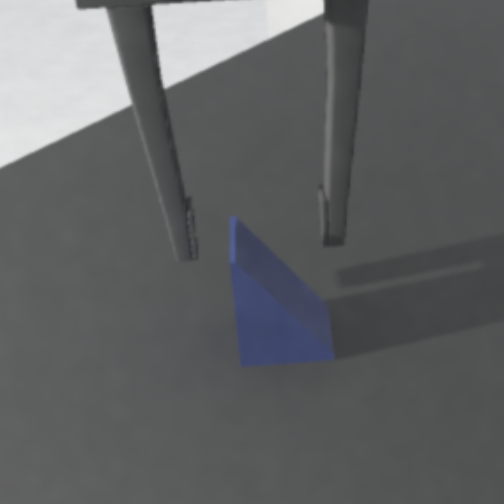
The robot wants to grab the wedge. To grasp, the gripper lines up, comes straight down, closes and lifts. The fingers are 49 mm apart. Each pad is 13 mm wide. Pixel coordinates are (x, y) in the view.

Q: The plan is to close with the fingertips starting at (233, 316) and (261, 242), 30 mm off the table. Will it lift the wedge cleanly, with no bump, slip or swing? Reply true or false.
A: true
